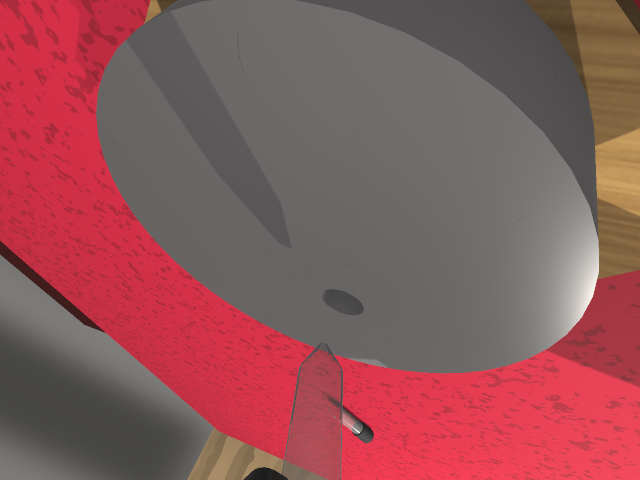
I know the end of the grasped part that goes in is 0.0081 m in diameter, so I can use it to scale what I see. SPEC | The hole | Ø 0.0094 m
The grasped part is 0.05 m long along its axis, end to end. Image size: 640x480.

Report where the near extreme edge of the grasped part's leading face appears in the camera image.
(324, 342)
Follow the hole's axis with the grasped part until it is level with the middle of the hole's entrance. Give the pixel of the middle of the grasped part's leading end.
(340, 303)
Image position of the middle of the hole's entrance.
(342, 302)
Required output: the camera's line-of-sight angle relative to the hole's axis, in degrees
63
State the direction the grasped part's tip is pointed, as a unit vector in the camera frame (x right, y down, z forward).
[0.07, -0.42, 0.91]
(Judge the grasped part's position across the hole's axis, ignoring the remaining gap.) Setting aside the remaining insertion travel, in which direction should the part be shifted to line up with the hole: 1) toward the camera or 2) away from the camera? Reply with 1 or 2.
1
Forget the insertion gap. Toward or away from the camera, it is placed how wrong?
Too far away from the camera
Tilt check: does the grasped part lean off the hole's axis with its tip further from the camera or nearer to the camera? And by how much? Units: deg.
31° further
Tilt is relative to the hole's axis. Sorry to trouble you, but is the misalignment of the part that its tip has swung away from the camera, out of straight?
Yes
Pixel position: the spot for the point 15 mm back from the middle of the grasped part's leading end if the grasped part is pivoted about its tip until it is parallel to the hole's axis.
(292, 422)
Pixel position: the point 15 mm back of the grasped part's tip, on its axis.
(317, 407)
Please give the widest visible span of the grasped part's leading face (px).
10
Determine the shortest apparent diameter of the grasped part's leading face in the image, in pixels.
8
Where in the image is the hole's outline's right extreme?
(363, 311)
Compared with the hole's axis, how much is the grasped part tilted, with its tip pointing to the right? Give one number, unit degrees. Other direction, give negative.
-11
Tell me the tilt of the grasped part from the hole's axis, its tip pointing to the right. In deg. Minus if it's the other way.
-11
